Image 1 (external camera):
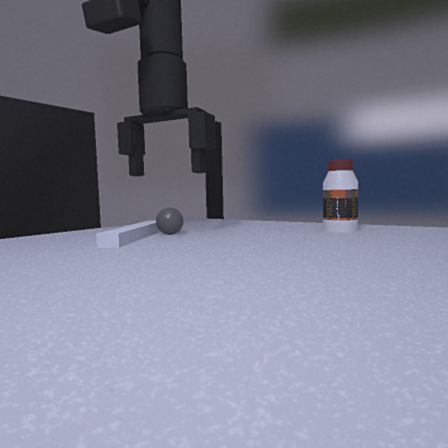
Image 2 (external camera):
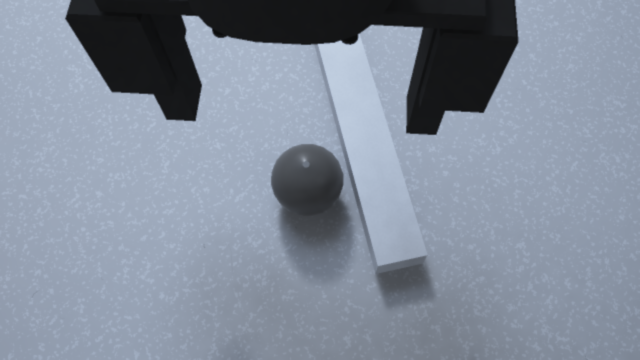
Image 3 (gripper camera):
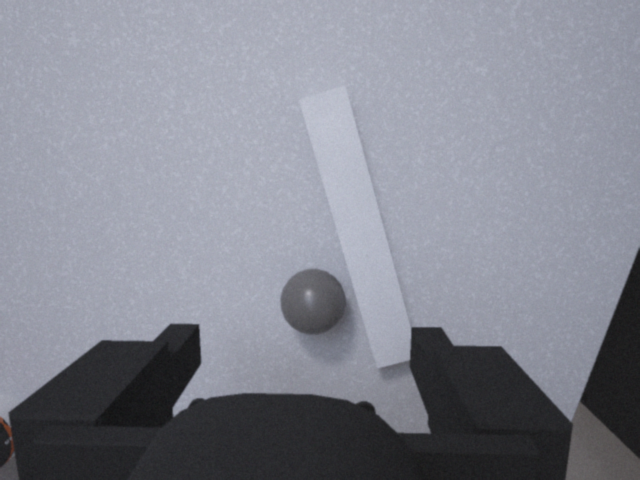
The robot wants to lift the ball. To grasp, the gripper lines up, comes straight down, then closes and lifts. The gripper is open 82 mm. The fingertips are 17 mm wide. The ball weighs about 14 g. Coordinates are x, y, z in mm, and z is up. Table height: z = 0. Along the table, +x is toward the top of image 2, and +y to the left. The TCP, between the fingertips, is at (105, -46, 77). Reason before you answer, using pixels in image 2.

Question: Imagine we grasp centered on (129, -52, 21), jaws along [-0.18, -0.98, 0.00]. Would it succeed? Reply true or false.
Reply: Open fingertips: (239, 114) and (399, 138)
Their height above the table: 21 mm
Way in: clear.
Between the pads: nothing. They close 3 mm to the side of it.
Answer: false
